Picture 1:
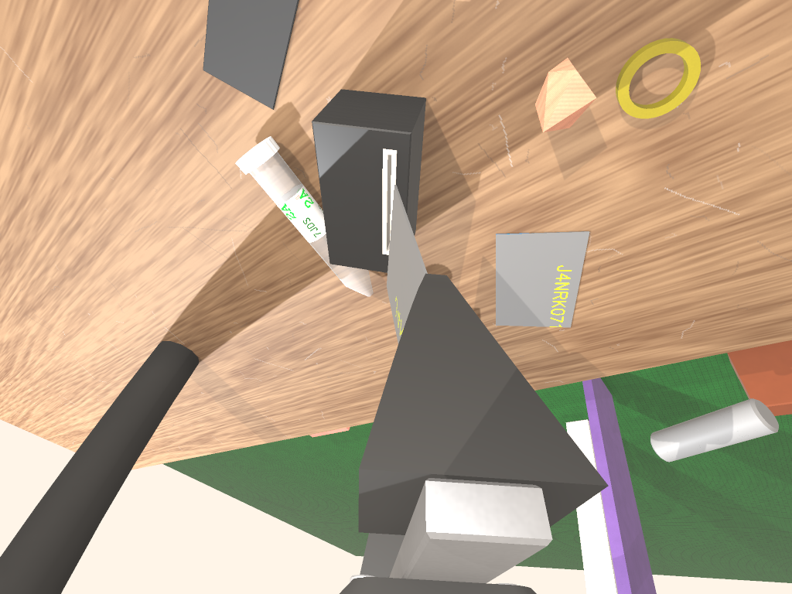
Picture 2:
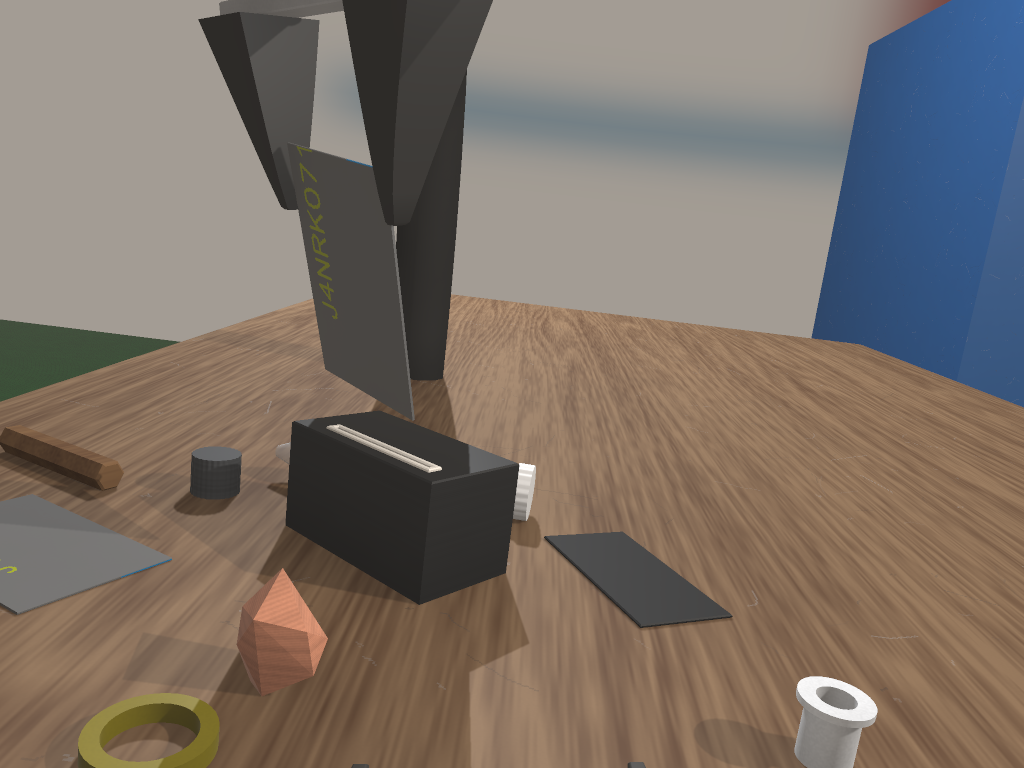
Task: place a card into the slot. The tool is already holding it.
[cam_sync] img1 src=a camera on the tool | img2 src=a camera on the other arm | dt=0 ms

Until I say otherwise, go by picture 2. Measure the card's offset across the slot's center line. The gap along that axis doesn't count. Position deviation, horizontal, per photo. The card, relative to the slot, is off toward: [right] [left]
Left
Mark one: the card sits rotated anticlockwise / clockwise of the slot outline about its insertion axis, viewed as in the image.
clockwise
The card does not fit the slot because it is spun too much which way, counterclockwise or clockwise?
clockwise
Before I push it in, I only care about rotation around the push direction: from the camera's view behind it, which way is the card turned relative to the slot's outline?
Clockwise
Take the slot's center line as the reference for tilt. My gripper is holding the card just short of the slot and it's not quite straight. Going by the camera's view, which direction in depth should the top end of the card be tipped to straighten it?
Away from the camera
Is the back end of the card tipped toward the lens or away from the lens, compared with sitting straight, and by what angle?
Toward the lens, 17°
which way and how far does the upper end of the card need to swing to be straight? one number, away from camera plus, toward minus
+17°
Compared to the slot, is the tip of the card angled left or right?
Right.
